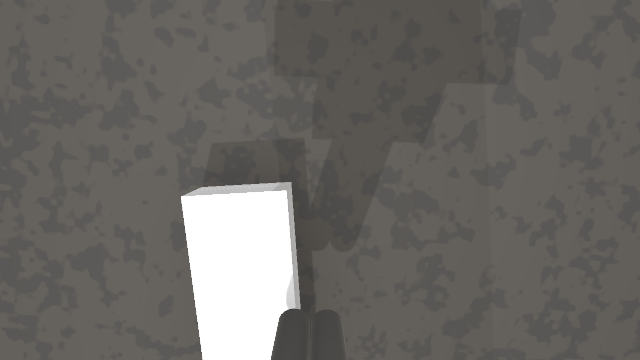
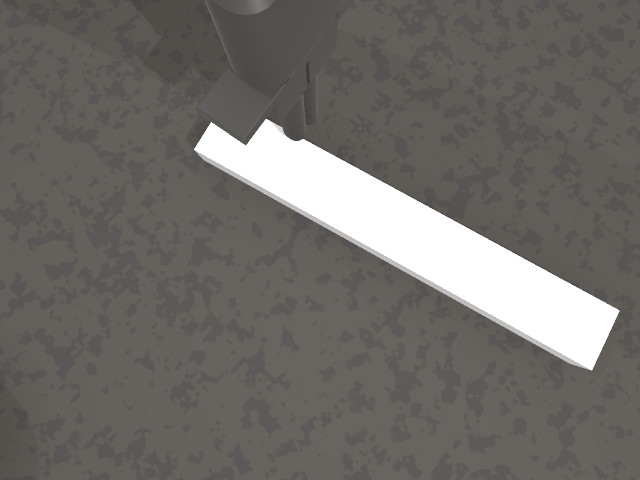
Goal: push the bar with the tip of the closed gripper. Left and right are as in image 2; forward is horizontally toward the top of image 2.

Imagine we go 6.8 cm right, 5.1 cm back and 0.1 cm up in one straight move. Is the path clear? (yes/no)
yes
